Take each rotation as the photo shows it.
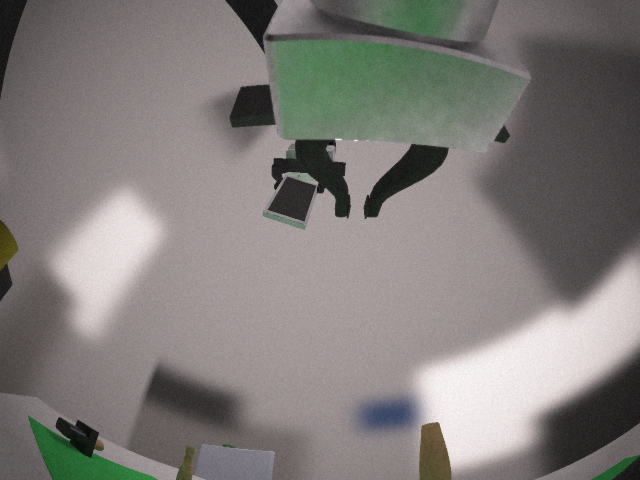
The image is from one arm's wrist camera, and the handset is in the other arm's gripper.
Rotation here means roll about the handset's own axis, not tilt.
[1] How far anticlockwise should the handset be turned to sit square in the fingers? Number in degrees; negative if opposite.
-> 15

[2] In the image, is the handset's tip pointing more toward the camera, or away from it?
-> Toward

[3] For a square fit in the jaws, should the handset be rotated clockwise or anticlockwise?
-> Anticlockwise
